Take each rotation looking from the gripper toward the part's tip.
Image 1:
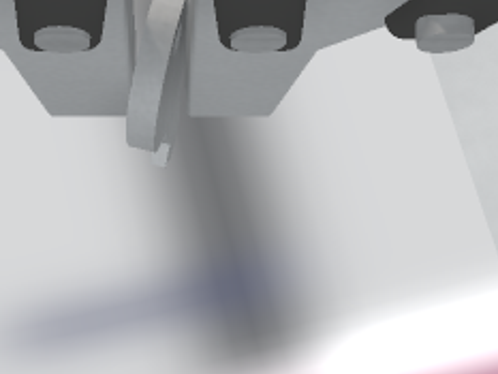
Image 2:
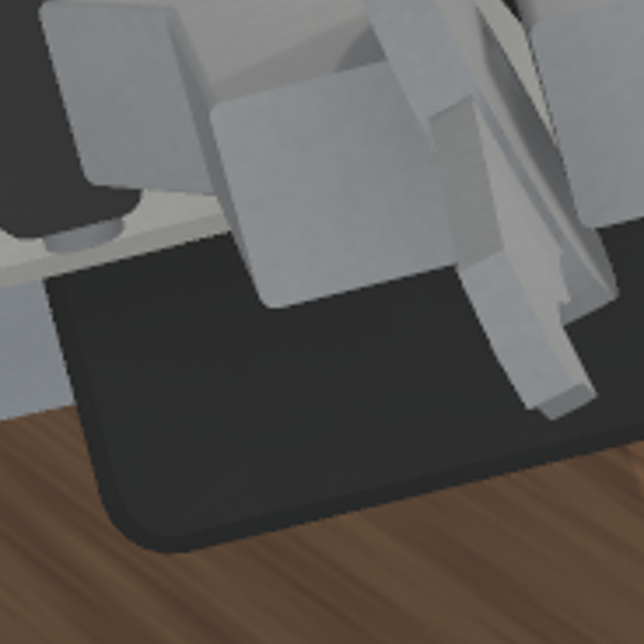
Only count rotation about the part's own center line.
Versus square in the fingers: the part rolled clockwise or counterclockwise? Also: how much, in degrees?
clockwise, 14.6°
